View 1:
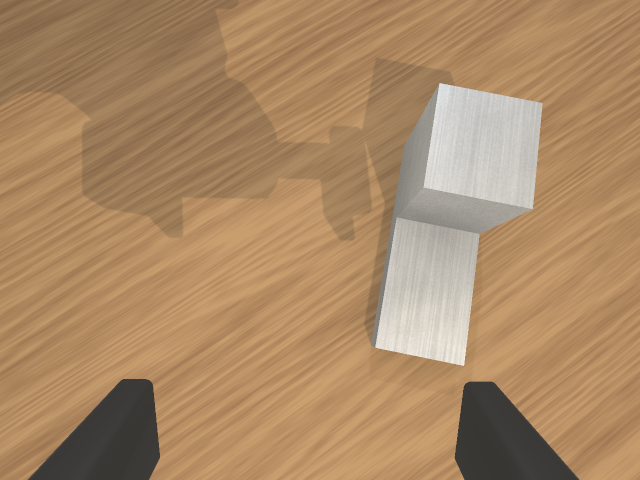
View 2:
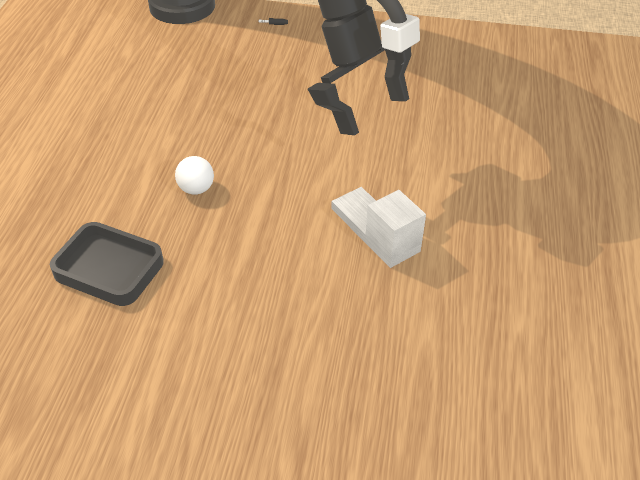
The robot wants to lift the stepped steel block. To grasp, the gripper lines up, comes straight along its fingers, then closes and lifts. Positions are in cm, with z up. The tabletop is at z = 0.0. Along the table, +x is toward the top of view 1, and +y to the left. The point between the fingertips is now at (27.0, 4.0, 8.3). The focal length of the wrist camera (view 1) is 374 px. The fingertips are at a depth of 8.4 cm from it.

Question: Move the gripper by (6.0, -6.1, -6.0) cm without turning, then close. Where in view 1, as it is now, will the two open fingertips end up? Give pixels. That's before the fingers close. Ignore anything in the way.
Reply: (376, 224) and (538, 226)

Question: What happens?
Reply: It's held firmly, and lifts cleanly.

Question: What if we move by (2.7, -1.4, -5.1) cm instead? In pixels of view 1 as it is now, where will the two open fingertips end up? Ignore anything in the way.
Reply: (256, 303) and (438, 305)

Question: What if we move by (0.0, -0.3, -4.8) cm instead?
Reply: (220, 382) and (414, 384)
